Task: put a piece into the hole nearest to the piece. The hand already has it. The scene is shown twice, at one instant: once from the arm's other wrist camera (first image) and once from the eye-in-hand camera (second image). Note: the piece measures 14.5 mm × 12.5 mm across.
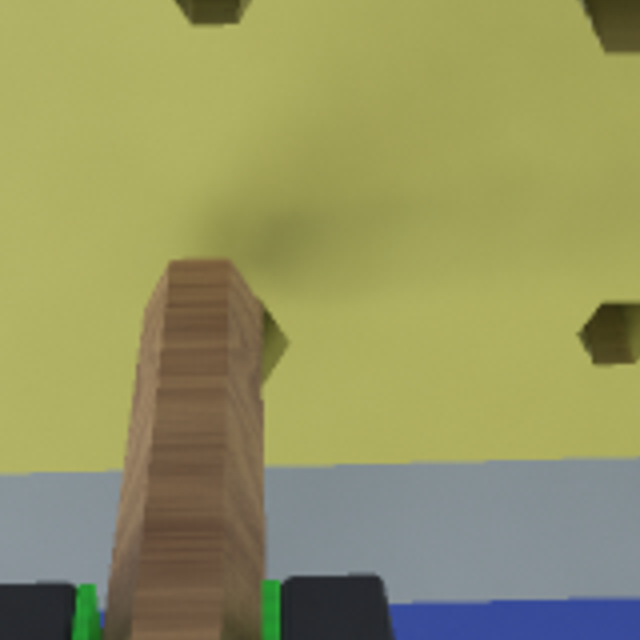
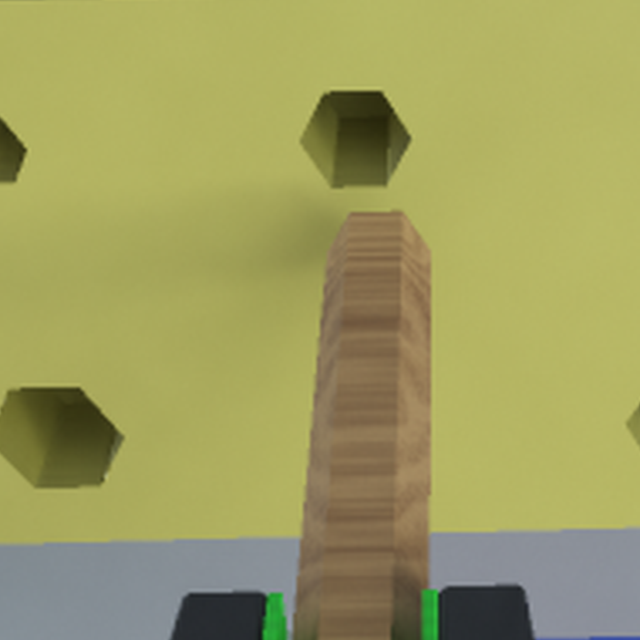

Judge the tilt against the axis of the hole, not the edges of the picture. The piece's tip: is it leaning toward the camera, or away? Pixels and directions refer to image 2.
toward
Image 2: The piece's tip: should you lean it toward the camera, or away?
away
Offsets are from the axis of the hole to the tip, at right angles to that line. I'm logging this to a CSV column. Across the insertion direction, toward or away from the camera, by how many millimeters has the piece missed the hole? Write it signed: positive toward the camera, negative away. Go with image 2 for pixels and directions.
-11.4
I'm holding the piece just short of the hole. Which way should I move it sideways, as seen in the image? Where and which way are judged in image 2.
Left.
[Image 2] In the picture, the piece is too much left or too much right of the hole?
Too much right
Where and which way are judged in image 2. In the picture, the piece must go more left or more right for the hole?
More left
